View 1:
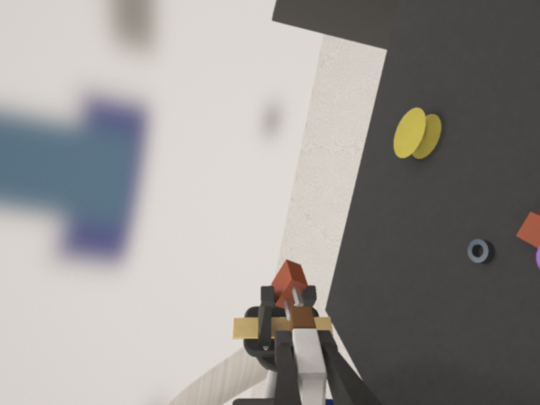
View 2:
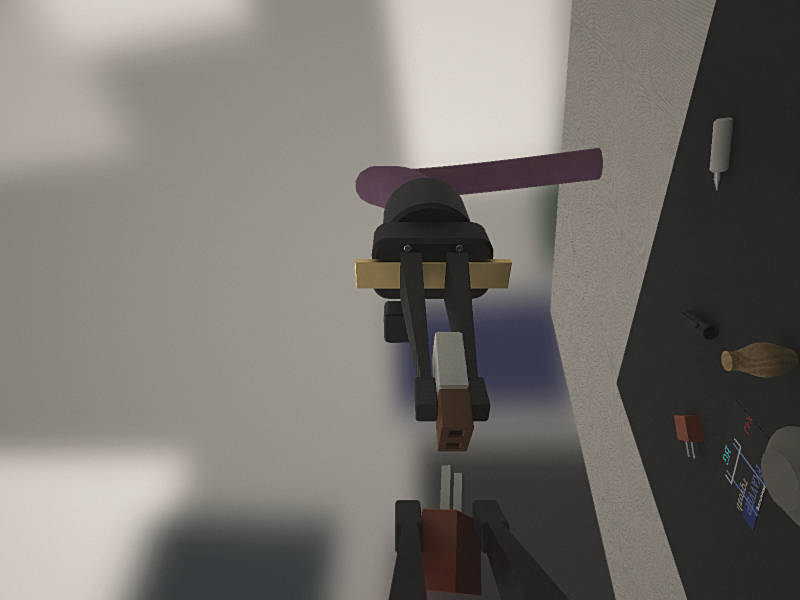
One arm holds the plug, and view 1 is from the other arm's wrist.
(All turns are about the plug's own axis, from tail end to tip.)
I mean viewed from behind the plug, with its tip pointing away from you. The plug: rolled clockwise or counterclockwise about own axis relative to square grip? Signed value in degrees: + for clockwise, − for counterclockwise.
-28
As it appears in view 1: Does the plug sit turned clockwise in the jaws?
yes
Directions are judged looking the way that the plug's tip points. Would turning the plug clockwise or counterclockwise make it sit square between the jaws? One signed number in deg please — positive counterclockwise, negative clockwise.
-28
